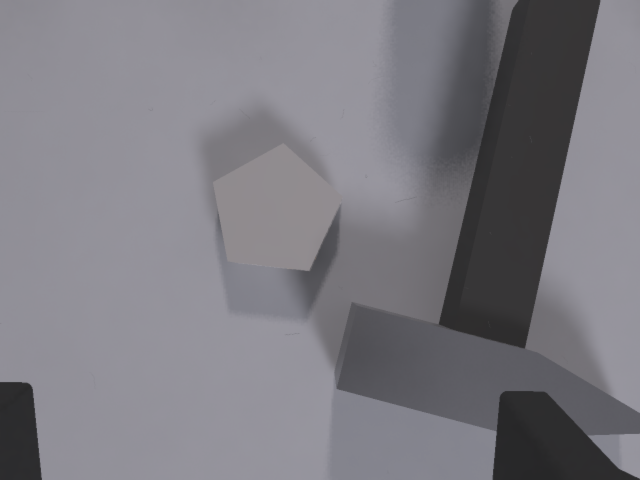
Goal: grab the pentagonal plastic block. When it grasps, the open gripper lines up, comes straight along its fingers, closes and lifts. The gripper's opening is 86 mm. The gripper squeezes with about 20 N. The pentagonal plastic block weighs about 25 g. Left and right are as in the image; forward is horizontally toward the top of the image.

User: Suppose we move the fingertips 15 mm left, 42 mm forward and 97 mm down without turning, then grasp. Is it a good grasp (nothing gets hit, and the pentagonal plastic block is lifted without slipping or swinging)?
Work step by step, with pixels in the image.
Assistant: Open fingertips: (152, 253) and (364, 257)
Their height above the table: 13 mm
Way in: clear.
The fingers overlap it by 4 mm from their tips.
They meet a corner or a slope.
That's too steep for friction to hold.
Answer: No

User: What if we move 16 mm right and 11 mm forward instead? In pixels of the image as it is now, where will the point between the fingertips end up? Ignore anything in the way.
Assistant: (349, 391)

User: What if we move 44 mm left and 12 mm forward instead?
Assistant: (38, 386)
